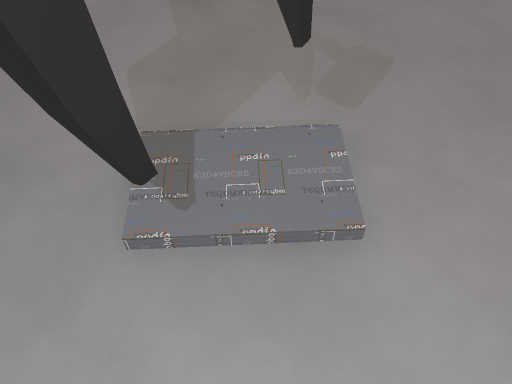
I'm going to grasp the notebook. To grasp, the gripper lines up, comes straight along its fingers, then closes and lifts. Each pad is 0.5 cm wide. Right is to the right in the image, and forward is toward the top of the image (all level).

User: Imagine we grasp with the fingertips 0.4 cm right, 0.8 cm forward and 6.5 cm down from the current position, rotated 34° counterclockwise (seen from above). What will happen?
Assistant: It's held firmly, and lifts cleanly.
